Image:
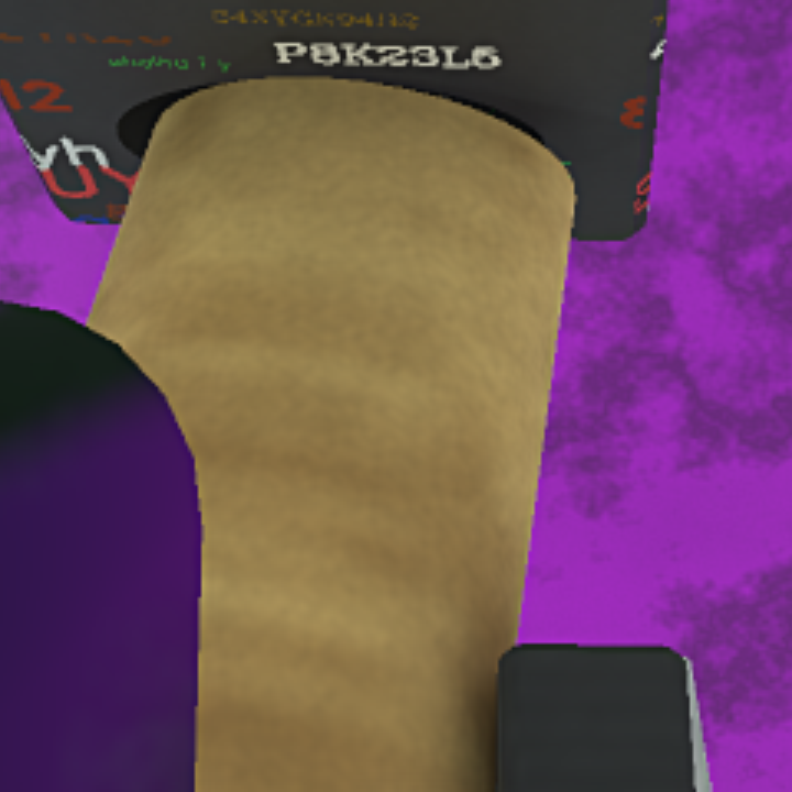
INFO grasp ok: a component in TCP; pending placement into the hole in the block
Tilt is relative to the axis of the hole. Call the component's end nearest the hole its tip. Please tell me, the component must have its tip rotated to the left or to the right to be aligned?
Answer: To the left.
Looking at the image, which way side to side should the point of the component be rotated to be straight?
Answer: Left
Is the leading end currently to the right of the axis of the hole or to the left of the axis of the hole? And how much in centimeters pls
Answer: right, 0.2 cm
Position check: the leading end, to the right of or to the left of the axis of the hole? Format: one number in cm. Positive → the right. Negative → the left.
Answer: 0.2
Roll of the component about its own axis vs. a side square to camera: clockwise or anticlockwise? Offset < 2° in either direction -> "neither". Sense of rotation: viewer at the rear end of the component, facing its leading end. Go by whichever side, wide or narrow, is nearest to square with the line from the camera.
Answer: anticlockwise
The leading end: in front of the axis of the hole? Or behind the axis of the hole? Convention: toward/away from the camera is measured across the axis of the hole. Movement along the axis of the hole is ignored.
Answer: in front
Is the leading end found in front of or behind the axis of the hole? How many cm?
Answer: in front, 0.2 cm
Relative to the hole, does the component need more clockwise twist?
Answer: No.
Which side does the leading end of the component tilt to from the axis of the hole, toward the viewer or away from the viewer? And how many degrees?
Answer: away, 14°
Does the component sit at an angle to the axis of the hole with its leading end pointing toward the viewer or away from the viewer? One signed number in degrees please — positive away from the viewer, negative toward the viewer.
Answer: 14
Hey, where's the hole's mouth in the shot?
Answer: (330, 143)
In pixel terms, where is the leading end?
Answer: (362, 169)
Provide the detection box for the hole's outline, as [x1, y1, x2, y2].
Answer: [116, 78, 543, 200]
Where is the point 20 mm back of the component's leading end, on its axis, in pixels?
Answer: (294, 451)
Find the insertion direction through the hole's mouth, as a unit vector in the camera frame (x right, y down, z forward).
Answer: [0.06, -0.85, 0.52]
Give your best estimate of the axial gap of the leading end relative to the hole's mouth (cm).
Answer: 0.2 cm
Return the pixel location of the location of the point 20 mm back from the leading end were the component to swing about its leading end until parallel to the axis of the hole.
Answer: (333, 497)
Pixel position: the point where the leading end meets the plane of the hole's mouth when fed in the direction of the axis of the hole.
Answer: (365, 133)
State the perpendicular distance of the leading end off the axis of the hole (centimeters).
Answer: 0.3 cm
